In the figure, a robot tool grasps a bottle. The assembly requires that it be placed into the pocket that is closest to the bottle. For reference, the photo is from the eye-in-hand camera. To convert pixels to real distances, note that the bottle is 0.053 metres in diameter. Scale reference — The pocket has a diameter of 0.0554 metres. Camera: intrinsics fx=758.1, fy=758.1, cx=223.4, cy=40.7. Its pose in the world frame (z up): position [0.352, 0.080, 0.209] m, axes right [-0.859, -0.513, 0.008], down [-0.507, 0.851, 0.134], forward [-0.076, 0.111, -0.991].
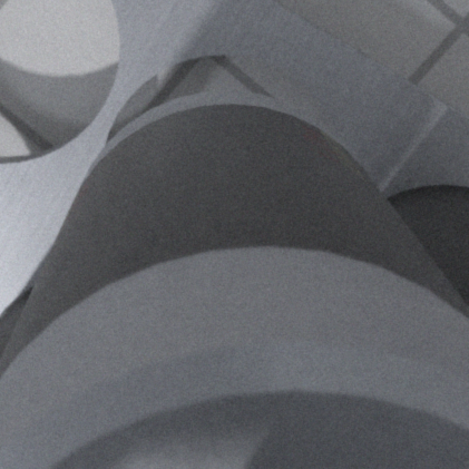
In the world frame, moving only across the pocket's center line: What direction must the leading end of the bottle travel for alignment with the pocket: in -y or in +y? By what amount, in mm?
+y, 1.7 mm

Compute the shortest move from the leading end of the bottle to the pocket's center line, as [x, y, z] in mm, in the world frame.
[-0.9, 1.7, 0.0]

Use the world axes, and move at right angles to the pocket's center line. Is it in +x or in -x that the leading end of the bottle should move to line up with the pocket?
-x

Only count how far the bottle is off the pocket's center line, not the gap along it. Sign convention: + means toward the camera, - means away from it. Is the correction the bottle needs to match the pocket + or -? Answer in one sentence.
The correction is -.

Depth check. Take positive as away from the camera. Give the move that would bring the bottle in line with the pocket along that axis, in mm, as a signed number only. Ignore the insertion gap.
+1.9

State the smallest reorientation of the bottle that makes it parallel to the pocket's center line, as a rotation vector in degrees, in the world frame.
[-1, 2, 0]

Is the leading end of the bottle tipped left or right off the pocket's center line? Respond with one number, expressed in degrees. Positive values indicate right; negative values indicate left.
-2

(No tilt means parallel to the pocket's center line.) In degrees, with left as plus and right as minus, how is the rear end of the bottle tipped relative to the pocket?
-2°
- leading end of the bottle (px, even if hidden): (224, 238)
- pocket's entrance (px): (222, 174)
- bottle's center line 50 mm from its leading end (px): (244, 417)
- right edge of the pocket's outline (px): (343, 171)
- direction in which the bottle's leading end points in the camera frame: [-0.04, -0.13, 0.99]
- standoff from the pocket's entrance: 42.0 mm
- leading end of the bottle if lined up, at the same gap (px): (224, 248)
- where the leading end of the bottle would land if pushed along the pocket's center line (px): (222, 166)
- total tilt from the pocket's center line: 2°
